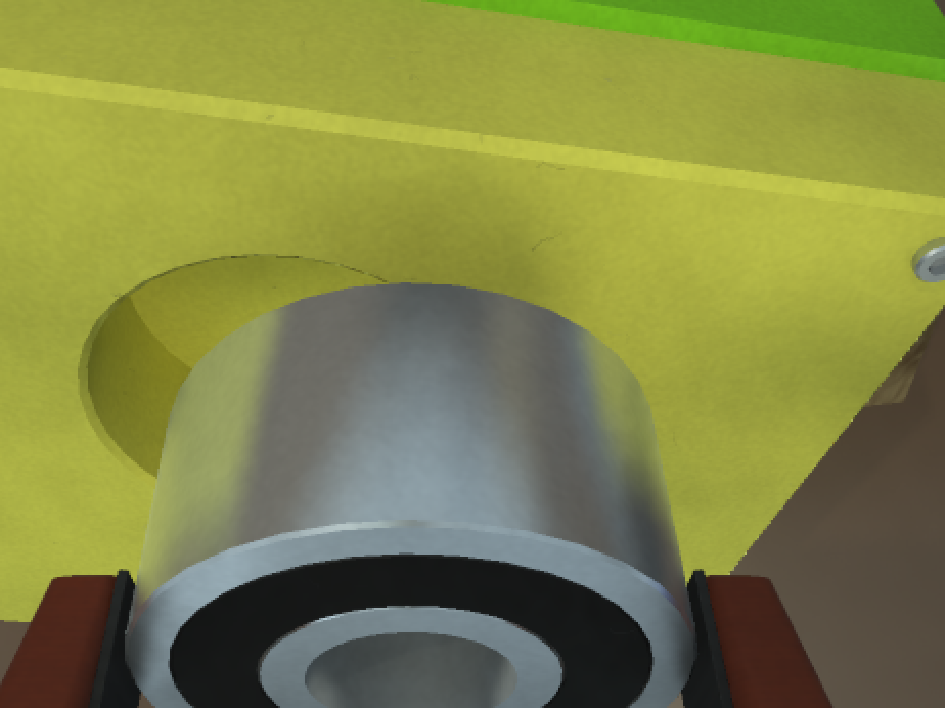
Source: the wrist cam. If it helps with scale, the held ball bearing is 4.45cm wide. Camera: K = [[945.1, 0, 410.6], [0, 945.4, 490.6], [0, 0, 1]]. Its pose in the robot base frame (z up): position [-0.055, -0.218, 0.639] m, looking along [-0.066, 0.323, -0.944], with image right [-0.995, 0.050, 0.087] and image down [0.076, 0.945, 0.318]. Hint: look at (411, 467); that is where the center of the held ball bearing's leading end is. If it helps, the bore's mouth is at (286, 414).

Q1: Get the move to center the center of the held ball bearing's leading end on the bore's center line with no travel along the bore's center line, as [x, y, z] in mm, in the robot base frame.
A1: [14.2, 10.2, -8.8]
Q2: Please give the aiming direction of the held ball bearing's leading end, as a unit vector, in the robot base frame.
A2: [-0.10, -0.57, -0.82]
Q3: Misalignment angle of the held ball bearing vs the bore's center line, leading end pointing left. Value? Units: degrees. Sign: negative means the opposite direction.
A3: 0
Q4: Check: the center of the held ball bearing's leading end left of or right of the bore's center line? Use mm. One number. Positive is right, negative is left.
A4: +13.1
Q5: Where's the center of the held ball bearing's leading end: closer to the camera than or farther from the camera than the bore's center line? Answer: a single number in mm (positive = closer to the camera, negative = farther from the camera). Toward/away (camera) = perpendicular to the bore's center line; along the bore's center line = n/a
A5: +14.6
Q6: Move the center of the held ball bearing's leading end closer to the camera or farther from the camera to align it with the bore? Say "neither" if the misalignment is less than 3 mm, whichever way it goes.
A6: Farther
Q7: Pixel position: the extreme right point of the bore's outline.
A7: (478, 426)
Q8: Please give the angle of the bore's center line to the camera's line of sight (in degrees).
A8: 49
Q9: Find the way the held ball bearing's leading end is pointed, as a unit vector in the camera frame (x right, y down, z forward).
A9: [0.00, -0.80, 0.60]
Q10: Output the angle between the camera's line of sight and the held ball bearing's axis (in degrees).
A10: 52
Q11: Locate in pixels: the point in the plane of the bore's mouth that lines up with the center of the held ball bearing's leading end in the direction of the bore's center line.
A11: (411, 330)
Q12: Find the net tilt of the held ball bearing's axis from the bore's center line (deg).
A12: 0
